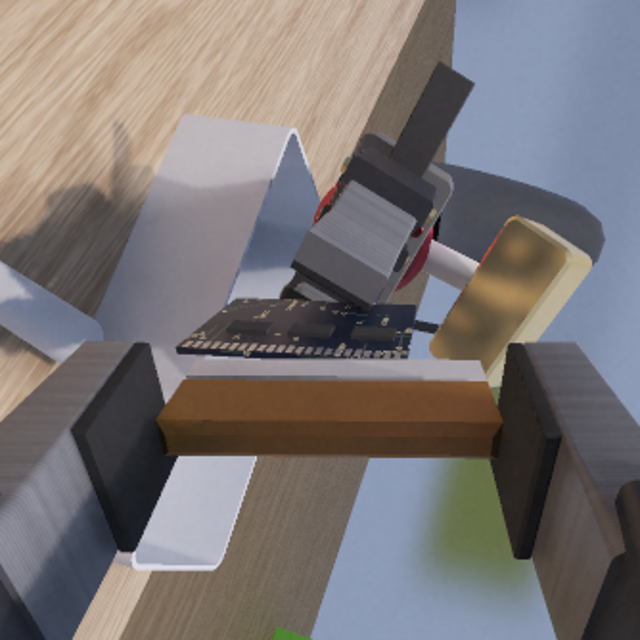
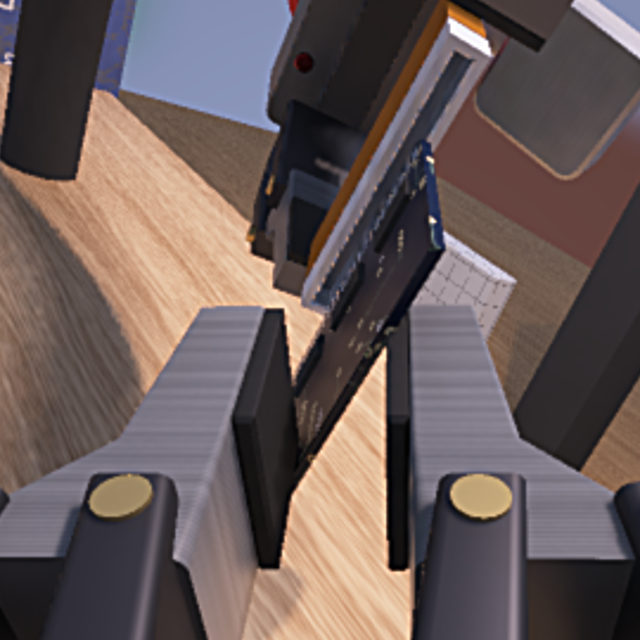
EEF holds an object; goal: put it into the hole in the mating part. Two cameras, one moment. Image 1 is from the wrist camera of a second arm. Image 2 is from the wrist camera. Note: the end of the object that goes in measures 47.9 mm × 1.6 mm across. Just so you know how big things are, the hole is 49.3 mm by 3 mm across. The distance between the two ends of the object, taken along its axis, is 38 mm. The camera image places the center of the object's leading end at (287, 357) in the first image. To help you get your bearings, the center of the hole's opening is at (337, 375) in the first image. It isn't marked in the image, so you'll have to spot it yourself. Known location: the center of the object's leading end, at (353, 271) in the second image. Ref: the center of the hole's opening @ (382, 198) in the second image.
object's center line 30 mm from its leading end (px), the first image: (319, 312)
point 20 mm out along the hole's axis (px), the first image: (343, 335)
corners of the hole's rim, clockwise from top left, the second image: (455, 51), (473, 61), (327, 309), (312, 302)
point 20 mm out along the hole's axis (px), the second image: (378, 265)
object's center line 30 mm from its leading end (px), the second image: (342, 375)
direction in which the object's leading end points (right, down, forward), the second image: [0.02, -0.59, 0.81]
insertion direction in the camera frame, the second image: [0.03, -0.68, 0.73]
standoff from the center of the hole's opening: 7.2 mm
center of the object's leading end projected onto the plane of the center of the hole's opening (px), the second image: (356, 248)
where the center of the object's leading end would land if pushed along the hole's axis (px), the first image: (282, 372)

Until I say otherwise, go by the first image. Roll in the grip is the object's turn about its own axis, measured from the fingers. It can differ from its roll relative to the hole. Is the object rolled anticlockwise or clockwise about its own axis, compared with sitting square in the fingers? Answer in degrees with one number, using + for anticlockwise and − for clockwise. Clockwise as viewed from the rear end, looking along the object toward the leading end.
-29

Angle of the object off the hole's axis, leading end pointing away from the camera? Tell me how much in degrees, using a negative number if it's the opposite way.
-1

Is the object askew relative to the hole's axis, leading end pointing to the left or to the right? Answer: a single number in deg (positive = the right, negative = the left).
-7

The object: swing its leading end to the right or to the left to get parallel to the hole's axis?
right

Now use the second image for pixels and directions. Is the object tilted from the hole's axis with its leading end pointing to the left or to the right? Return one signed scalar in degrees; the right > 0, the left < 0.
0
